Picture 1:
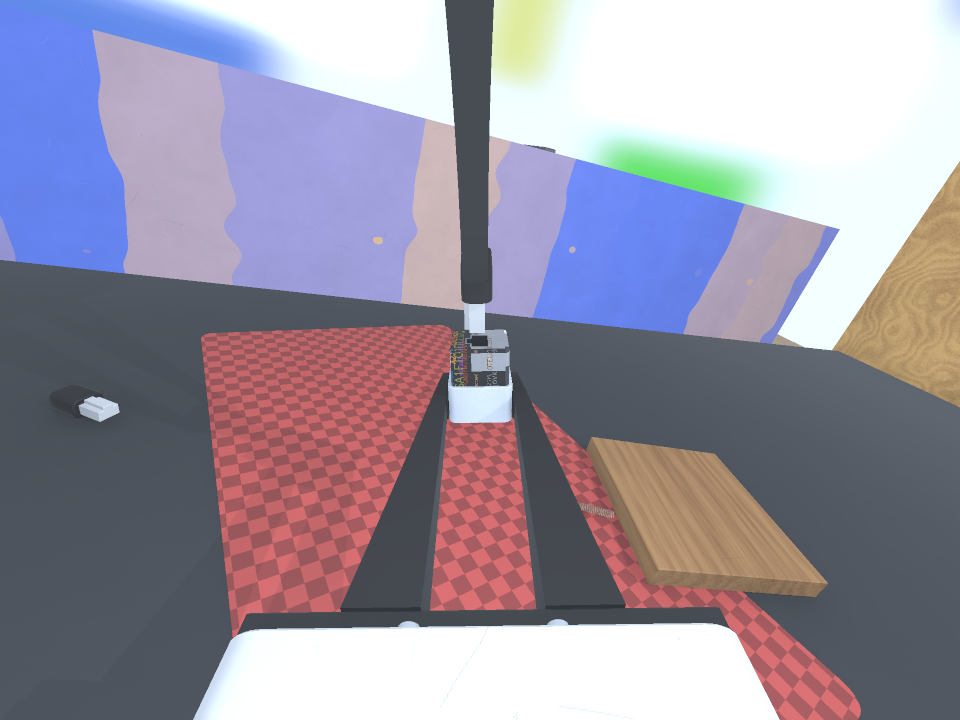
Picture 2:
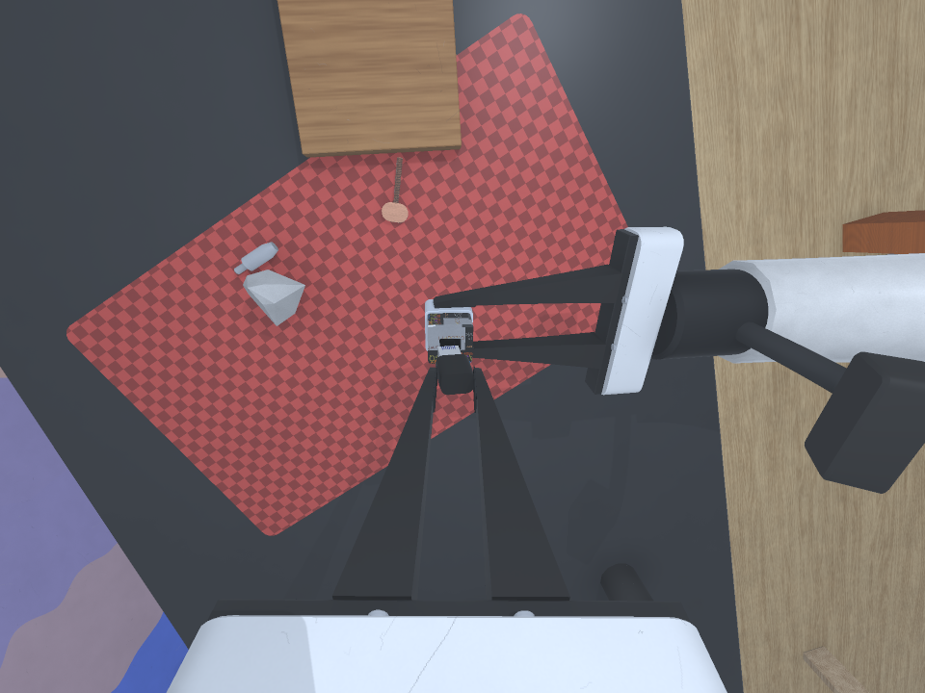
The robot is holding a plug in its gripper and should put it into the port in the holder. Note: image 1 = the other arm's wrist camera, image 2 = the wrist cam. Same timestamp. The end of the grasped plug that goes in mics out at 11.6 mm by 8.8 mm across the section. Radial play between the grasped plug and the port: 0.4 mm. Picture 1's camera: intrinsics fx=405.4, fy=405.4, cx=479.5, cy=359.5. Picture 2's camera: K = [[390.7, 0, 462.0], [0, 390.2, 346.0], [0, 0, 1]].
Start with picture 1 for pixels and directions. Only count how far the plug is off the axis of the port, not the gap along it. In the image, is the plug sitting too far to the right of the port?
No
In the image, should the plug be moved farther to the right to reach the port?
Yes
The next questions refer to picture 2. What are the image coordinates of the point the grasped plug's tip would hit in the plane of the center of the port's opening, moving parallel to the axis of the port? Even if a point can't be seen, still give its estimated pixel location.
(447, 346)
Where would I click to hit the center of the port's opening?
(450, 344)
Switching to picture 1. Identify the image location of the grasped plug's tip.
(477, 327)
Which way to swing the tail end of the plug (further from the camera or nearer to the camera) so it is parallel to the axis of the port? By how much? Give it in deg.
further, 6°
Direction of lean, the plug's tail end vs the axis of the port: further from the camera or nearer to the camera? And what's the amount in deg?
nearer, 6°
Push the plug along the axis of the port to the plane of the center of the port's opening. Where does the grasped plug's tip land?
(477, 339)
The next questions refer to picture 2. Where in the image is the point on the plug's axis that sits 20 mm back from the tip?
(453, 369)
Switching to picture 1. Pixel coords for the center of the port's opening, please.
(479, 340)
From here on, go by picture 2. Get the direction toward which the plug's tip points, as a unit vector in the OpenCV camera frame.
[-0.18, -0.47, 0.86]
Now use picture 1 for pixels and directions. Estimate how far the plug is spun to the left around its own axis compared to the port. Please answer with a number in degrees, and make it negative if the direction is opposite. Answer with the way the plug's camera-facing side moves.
0
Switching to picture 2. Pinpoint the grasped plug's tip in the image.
(447, 350)
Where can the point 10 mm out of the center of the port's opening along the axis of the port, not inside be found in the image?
(451, 353)
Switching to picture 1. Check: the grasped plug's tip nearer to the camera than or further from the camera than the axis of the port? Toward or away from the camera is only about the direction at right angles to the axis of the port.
further
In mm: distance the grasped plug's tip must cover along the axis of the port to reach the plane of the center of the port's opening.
6 mm
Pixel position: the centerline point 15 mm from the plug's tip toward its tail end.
(476, 296)
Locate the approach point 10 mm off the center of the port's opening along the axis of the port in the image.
(479, 319)
